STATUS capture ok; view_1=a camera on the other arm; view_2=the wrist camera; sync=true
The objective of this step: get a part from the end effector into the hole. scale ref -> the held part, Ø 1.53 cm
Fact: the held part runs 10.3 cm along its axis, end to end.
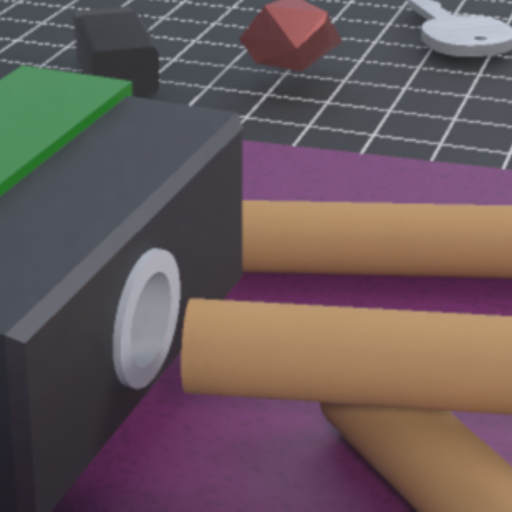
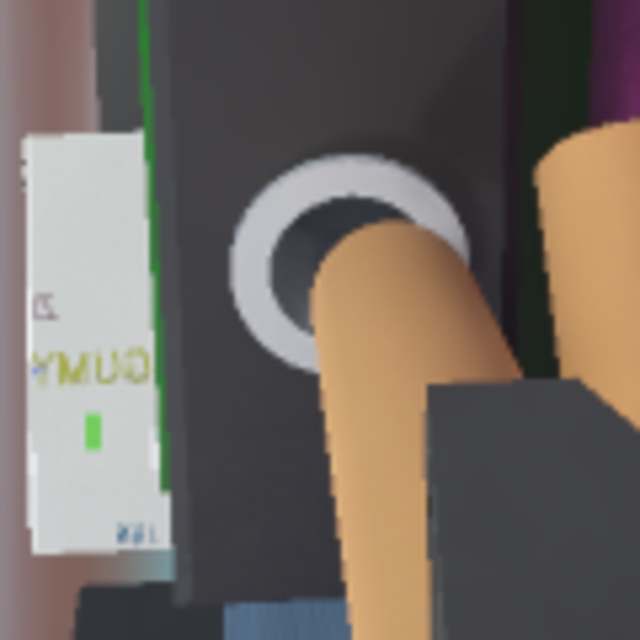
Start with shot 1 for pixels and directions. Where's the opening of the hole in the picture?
[151, 319]

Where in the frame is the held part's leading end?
[188, 345]

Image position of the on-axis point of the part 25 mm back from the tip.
[342, 355]

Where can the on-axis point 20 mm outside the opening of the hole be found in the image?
[265, 344]

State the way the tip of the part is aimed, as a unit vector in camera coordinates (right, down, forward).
[-0.99, -0.03, 0.16]

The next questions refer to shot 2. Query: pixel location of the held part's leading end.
[393, 303]

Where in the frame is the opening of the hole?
[350, 270]

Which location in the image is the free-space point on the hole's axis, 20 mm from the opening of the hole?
[367, 383]

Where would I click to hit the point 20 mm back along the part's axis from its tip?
[412, 364]

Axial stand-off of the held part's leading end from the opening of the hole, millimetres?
6.6 mm

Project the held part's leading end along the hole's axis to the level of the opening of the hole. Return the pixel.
[387, 269]

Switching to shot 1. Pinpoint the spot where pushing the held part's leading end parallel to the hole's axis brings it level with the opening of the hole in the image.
[151, 337]

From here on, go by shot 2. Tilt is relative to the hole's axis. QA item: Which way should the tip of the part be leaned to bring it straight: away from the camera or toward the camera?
The tip should be leaned 15.0° toward the camera.
